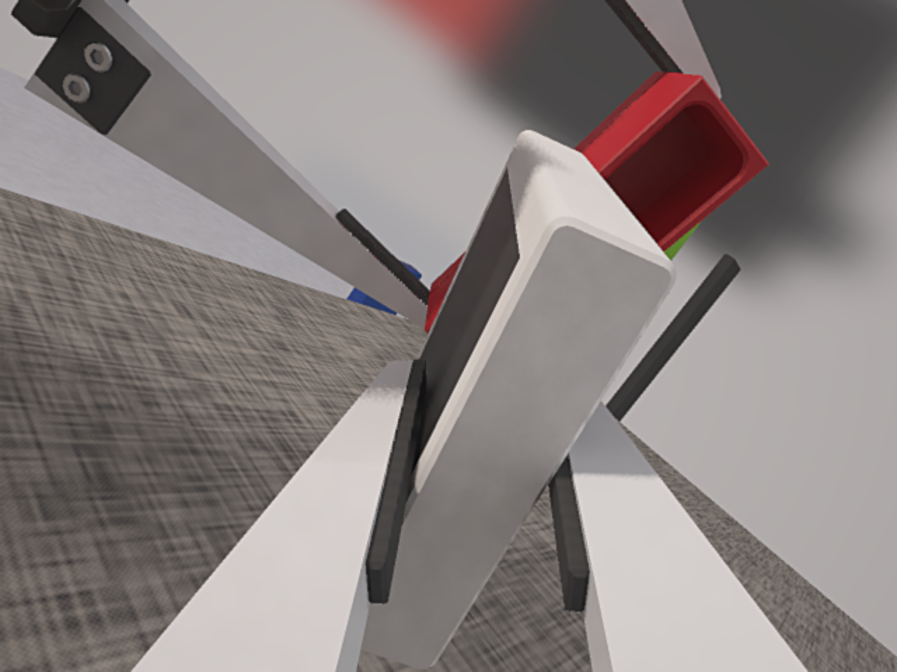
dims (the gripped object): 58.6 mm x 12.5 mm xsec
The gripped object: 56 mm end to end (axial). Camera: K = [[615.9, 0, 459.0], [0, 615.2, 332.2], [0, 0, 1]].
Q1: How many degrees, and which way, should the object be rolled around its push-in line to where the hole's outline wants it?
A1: 22° clockwise.
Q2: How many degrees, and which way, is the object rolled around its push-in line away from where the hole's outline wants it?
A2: 22° counterclockwise.
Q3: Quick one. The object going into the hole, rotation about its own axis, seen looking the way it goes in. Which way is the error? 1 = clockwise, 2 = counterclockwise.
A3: 2
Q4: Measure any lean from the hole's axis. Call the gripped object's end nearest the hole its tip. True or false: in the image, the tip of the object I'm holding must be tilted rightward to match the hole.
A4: False
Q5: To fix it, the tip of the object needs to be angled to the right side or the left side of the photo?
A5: It needs to be angled to the left side.
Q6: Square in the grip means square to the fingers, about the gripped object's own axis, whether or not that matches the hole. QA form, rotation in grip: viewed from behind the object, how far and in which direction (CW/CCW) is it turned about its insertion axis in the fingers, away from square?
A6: 23° CW
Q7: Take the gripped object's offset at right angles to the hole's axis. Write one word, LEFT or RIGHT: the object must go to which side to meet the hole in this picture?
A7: RIGHT
